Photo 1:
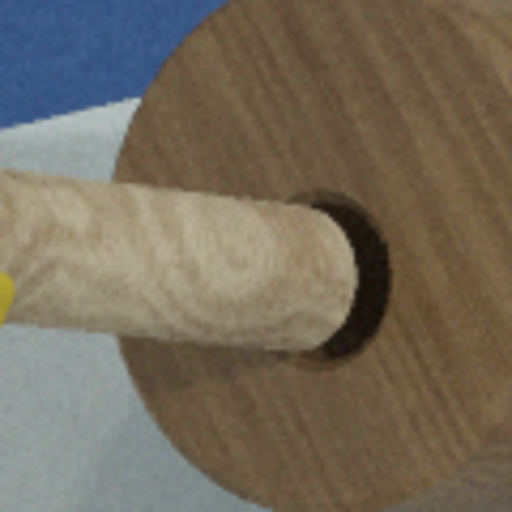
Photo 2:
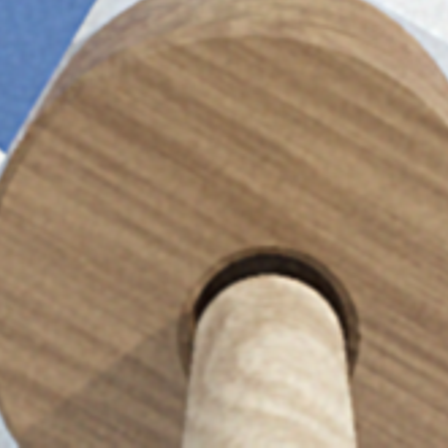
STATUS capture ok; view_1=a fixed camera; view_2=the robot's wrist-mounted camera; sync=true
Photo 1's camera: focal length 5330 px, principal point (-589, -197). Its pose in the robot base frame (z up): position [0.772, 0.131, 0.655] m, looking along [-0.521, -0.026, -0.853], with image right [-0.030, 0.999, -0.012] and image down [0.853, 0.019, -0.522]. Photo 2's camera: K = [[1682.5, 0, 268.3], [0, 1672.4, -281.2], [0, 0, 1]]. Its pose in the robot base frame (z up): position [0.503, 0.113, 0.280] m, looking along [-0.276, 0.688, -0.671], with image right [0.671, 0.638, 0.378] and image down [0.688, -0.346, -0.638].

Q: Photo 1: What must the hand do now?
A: It's lined up and straight, so push it straight in.
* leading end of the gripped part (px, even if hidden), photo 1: (305, 279)
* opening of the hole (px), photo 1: (316, 280)
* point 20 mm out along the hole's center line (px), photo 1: (211, 269)
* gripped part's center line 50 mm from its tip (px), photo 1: (30, 249)
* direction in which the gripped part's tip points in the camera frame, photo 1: [0.70, 0.13, 0.70]
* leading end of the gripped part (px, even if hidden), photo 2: (268, 344)
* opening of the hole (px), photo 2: (268, 337)
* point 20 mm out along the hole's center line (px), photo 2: (268, 409)
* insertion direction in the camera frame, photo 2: [0.00, 0.00, 1.00]
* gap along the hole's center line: 2.3 mm
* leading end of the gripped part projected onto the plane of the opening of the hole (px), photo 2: (268, 337)
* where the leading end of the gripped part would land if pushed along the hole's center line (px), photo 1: (316, 280)
